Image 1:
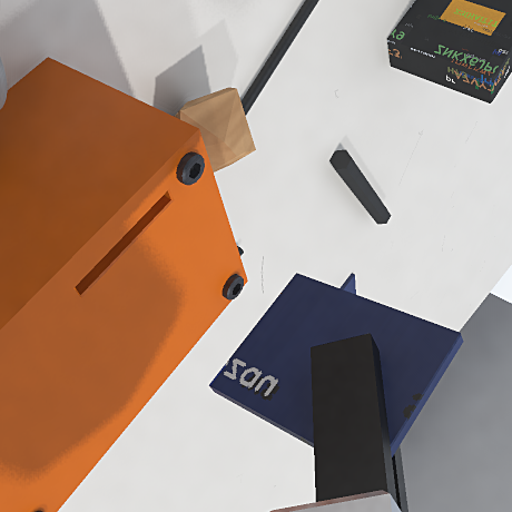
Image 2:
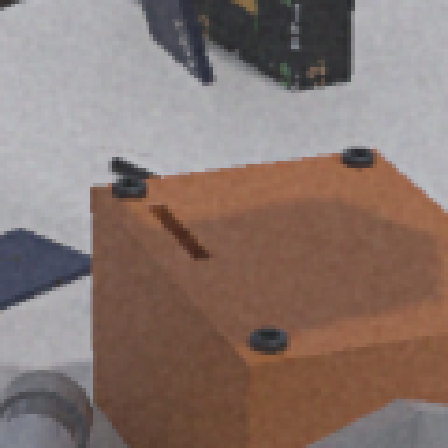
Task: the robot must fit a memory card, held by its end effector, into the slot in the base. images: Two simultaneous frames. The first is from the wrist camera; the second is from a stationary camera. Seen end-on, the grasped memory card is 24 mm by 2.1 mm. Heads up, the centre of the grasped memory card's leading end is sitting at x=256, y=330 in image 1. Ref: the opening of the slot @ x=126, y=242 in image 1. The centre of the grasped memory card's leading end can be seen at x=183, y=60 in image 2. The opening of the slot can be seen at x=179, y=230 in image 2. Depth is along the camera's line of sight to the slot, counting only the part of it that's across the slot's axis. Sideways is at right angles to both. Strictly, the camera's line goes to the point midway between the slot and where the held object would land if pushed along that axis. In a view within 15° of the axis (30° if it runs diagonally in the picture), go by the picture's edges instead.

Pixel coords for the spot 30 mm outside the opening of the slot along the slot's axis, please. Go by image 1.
x=255, y=318
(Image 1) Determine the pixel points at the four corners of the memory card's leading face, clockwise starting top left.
x=295, y=272, x=299, y=280, x=213, y=391, x=207, y=384
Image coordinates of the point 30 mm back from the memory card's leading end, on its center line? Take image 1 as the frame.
x=408, y=399
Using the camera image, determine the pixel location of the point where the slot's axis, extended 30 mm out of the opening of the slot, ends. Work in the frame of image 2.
x=179, y=64
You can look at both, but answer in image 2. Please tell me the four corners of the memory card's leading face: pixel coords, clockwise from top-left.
x=152, y=39, x=163, y=35, x=216, y=81, x=204, y=86
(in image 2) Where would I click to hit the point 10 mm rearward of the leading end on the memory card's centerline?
x=166, y=7
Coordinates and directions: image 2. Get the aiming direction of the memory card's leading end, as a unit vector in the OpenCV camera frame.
[0.23, 0.81, 0.53]
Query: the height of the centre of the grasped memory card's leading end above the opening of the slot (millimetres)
31.3 mm
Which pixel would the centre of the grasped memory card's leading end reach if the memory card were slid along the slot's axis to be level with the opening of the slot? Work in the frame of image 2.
x=183, y=234
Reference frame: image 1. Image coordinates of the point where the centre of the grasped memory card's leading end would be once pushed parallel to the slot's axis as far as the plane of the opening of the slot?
x=120, y=248
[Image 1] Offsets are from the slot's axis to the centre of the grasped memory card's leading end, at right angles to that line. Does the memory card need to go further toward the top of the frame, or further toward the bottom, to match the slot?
Further toward the top
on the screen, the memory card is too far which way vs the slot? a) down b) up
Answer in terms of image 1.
a
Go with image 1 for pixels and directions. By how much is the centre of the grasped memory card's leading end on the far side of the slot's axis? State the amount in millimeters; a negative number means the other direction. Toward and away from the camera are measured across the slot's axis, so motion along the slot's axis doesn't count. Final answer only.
-0.4
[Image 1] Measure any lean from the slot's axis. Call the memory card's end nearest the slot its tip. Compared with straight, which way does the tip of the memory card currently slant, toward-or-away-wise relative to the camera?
Away from the camera
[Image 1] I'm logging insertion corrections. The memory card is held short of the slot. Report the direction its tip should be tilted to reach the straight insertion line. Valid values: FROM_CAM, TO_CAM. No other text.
TO_CAM
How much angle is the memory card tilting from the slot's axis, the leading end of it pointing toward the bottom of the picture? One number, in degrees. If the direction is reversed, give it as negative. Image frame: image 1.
5
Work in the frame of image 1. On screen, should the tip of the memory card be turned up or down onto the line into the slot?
up
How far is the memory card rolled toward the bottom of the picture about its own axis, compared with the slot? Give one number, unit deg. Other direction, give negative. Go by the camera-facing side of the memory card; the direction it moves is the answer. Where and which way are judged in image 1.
1
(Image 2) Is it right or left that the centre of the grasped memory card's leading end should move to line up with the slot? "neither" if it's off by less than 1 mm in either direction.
neither
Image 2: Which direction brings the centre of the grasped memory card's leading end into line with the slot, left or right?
Left
